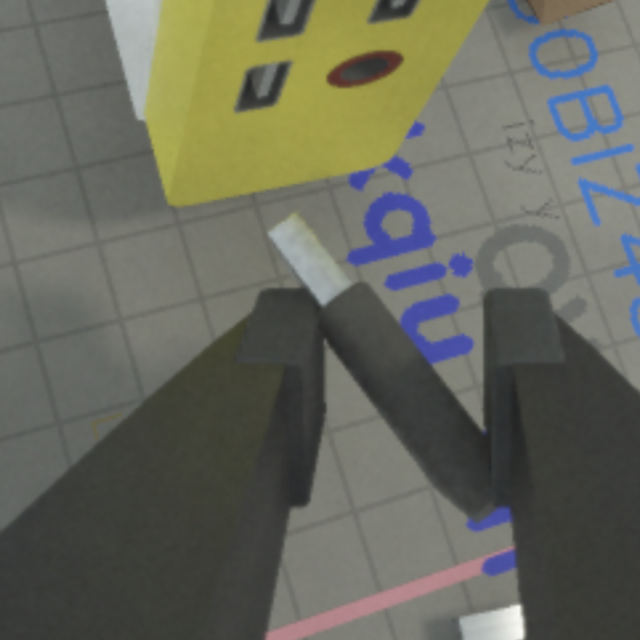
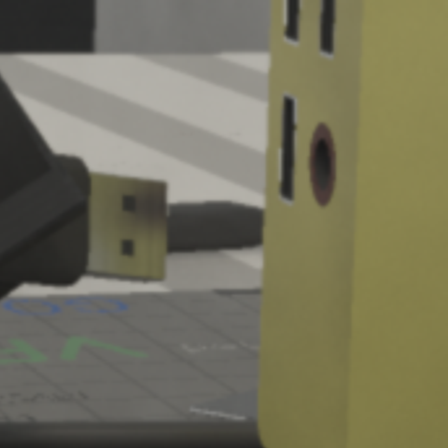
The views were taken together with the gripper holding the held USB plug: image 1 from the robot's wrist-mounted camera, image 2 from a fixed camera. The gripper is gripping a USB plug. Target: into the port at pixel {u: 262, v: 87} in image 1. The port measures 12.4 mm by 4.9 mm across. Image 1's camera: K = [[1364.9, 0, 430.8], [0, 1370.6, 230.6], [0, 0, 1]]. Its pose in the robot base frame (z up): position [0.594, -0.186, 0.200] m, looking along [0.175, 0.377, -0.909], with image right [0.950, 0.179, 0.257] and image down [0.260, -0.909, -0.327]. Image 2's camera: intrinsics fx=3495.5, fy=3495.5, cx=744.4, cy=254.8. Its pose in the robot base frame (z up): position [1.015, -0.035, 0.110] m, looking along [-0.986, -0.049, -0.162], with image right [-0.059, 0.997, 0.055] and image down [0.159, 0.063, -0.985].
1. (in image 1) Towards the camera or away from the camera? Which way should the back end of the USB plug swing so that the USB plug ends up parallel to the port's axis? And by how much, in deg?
Away, 5°
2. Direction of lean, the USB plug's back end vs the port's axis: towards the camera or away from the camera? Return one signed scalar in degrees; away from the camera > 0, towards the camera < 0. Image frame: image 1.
-5
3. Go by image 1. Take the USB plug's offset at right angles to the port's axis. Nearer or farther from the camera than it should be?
farther
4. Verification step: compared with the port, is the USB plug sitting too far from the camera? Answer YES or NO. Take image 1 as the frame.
YES
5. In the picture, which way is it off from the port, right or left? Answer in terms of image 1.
left
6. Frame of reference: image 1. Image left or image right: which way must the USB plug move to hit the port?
Image right
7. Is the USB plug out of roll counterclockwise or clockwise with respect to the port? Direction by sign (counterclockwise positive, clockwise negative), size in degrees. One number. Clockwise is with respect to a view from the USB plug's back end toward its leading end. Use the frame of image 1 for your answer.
+16
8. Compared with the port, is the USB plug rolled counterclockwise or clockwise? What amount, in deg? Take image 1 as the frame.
Counterclockwise, 16°
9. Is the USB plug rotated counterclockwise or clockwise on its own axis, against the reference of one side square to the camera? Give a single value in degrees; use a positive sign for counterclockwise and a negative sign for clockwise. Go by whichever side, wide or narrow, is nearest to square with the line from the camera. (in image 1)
-5
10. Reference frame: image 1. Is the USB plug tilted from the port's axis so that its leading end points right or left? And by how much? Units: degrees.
Left, 20°
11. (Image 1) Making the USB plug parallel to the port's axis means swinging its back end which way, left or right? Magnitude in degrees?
Left, 20°
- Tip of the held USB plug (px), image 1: (288,236)
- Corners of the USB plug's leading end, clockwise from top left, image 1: (266,231), (296,210), (309,241), (280,261)
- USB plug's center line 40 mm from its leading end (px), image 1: (484,495)
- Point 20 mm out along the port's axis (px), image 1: (307,240)
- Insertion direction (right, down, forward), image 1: [-0.29, -0.92, 0.25]
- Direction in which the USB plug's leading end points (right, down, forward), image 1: [-0.60, -0.75, 0.28]
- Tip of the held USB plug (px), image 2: (157,232)
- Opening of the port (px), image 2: (288,148)
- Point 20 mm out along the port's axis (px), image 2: (126,149)
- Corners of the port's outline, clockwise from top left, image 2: (283,95), (296,100), (292,202), (280,196)
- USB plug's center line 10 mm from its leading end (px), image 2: (86,224)
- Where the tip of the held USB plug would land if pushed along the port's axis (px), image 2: (286,230)
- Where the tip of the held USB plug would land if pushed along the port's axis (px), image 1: (254,119)
